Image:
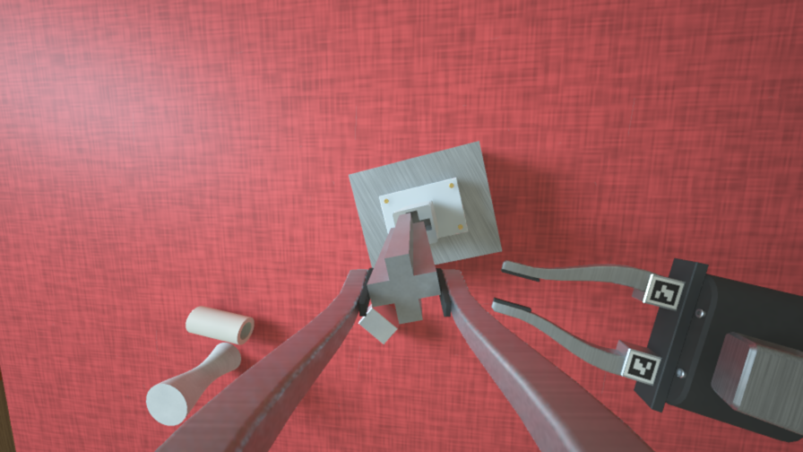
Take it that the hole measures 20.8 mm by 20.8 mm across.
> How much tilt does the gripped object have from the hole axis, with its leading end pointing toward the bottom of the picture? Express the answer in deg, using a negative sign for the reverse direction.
-2
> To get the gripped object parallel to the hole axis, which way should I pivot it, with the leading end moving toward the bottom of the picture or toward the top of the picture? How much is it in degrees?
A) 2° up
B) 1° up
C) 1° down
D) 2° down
D
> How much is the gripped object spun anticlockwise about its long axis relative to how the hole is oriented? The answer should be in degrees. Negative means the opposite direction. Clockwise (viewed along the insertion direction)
-2
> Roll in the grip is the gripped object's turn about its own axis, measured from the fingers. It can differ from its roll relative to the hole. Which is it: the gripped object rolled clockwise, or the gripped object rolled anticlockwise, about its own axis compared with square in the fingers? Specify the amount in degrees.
12° anticlockwise
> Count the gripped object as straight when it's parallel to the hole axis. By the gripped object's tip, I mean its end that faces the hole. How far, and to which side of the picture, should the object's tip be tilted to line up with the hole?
5° to the right
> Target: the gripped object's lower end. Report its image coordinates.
(408, 230)
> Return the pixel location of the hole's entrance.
(414, 227)
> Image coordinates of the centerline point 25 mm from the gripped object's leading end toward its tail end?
(407, 238)
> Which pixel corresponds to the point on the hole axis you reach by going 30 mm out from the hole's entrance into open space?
(410, 235)
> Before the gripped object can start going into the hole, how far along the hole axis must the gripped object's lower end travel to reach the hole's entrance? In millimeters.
Unclear from nearly end-on: probably 5 to 25 mm. A look from the side would help.
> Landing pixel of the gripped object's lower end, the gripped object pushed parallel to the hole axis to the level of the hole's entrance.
(409, 228)
